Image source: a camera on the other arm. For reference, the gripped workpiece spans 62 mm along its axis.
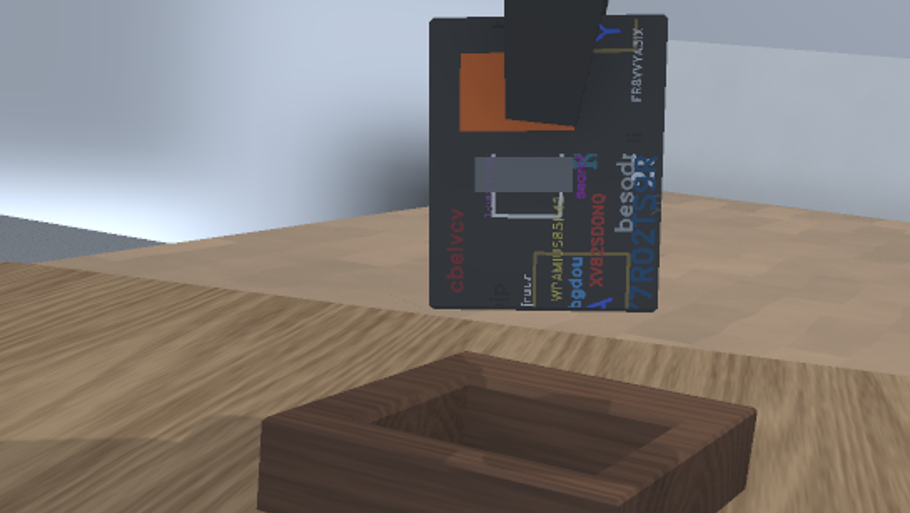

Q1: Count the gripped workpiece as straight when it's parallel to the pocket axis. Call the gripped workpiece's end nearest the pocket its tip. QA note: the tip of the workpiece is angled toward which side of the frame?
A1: Right
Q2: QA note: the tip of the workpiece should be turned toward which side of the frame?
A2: Left
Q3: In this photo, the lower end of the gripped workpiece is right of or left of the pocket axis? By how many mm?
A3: right, 2.5 mm
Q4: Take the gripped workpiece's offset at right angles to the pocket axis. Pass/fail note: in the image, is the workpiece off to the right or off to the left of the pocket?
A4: Off to the right
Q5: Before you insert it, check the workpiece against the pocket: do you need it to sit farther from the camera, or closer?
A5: Closer
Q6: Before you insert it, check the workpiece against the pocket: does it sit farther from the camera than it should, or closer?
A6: Farther
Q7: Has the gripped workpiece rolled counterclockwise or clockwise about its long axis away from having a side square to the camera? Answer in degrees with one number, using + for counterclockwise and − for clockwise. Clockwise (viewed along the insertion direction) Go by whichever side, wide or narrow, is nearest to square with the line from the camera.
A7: -2.4
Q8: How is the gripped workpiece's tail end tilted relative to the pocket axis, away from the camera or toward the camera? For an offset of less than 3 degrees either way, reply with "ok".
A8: ok
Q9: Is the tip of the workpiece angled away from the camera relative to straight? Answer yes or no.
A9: no
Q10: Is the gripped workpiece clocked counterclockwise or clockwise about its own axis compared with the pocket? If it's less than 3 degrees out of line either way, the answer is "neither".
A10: counterclockwise
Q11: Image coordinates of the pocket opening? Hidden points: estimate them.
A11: x=522, y=419
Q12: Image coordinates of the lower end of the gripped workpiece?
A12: x=546, y=296
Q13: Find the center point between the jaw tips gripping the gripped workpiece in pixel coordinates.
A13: x=547, y=116
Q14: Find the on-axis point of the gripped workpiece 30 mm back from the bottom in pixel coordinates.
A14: x=549, y=165
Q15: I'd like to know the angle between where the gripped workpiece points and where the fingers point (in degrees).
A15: 6.7 degrees
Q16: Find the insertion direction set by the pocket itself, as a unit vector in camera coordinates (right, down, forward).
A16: [-0.08, 0.96, 0.27]
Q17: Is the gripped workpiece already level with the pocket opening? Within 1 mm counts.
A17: no
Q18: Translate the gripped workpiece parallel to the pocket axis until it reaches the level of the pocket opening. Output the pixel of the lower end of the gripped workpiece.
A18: x=533, y=413
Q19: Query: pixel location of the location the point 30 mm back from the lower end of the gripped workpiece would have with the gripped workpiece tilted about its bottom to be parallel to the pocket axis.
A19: x=561, y=166
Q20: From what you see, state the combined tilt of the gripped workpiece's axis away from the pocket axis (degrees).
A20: 5.6 degrees
